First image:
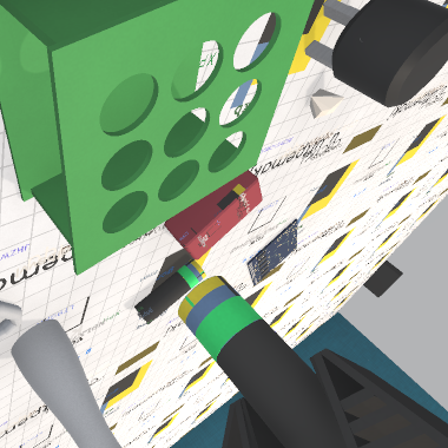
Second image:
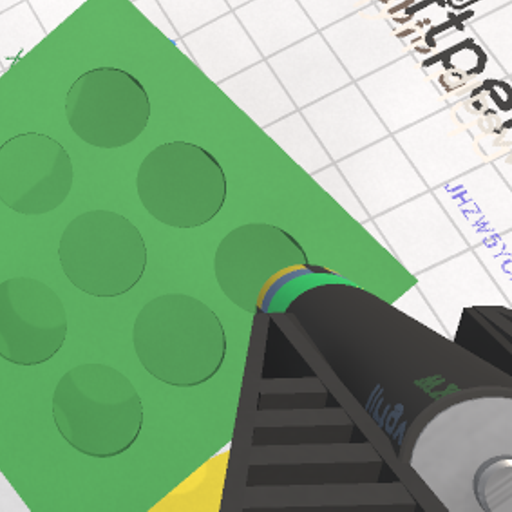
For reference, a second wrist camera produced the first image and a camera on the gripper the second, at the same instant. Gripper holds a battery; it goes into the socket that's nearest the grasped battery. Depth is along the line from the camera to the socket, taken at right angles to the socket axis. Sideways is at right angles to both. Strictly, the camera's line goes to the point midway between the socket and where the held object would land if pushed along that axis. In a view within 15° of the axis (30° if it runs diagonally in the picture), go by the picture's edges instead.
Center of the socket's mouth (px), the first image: (125,212)
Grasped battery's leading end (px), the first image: (200,295)
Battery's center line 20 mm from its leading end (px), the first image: (262,366)
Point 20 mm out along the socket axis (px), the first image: (171,262)
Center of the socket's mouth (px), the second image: (261,268)
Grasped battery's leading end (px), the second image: (309,314)
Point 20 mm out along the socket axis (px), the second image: (293,279)
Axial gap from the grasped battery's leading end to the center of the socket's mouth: 32 mm
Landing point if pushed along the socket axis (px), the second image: (253,288)
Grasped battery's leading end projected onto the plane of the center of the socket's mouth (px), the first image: (120,208)
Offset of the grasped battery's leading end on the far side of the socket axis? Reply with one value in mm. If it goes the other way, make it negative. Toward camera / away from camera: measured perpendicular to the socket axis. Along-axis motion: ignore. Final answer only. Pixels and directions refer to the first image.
-4
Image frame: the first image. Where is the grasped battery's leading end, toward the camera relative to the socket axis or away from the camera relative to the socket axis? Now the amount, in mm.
Toward, 4 mm
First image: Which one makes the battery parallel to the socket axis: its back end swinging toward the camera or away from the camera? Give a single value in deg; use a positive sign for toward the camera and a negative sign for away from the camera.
-6
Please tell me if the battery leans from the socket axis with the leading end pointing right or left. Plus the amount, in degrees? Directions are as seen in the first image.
Right, 1 degree
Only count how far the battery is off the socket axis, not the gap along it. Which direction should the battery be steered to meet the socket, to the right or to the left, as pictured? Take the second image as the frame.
It should be steered to the right.
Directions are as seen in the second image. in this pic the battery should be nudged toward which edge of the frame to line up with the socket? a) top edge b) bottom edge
a
